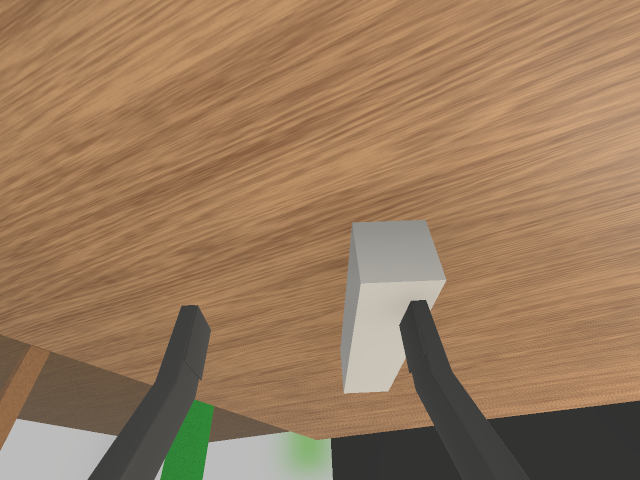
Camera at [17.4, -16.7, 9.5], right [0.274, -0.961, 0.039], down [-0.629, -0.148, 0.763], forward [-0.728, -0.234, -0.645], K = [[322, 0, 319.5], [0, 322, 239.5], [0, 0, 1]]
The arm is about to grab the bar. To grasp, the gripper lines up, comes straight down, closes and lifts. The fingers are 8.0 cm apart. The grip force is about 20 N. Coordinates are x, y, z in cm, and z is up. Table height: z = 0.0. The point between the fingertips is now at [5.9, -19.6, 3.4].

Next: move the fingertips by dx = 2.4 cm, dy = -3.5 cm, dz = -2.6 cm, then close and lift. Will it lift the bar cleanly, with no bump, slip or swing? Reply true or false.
true

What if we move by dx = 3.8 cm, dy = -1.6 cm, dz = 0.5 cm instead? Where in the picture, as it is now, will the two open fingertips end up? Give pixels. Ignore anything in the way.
[258, 283] and [508, 278]

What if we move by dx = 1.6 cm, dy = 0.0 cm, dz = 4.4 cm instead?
[174, 441] and [463, 429]

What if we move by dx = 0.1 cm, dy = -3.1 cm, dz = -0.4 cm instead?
[283, 314] and [468, 310]

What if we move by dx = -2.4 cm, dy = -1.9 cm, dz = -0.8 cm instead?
[248, 328] and [412, 324]

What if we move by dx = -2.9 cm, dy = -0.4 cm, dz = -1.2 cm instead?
[217, 323] and [379, 320]
